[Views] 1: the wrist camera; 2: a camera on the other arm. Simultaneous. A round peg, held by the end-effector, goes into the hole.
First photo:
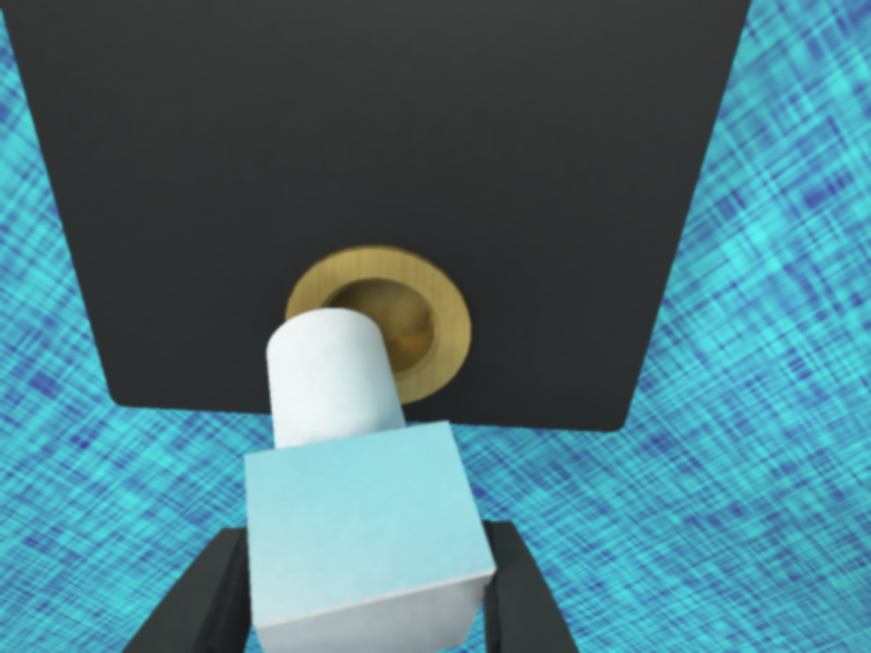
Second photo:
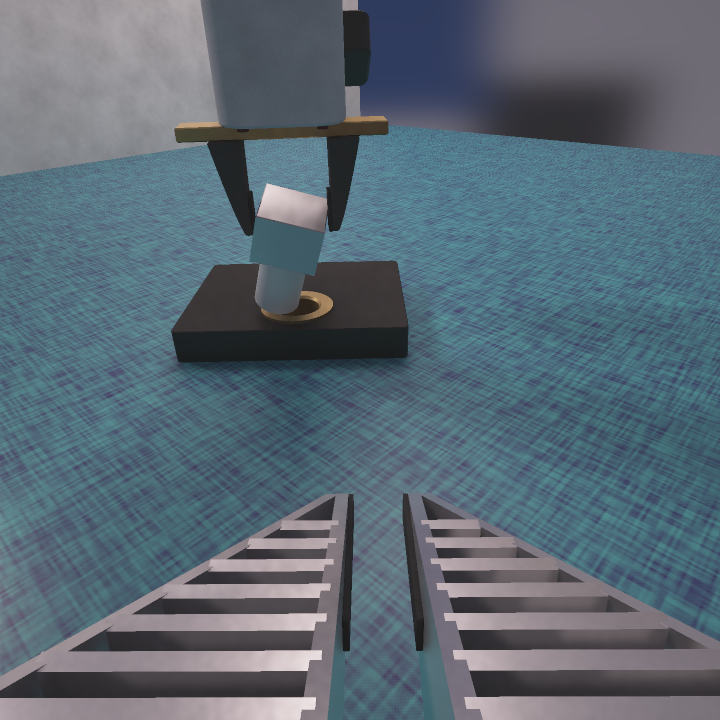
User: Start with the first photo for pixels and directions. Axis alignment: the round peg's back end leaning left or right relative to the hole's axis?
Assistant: right
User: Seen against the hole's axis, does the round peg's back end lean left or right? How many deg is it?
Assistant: right, 18°
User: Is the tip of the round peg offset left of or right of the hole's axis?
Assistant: left
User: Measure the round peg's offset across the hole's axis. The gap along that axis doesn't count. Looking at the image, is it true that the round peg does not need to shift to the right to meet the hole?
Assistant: No
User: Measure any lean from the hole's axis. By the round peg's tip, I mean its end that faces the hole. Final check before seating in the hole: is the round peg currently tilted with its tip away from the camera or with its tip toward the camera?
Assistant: It is tilted with its tip 12° toward the camera.
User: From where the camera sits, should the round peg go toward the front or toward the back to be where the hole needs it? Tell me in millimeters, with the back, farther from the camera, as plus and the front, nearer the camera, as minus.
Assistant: -3.8 mm
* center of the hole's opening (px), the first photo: (378, 333)
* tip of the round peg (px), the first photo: (326, 349)
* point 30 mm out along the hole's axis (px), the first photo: (363, 424)
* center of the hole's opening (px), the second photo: (297, 305)
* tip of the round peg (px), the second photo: (276, 299)
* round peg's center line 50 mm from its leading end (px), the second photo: (291, 221)
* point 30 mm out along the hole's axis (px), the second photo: (292, 253)
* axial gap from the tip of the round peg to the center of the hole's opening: 0.0046 m
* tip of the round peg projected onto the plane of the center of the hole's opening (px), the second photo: (277, 306)
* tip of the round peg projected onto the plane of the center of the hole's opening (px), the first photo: (329, 337)
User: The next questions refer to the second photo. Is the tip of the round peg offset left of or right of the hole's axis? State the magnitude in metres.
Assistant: left, 0.0108 m
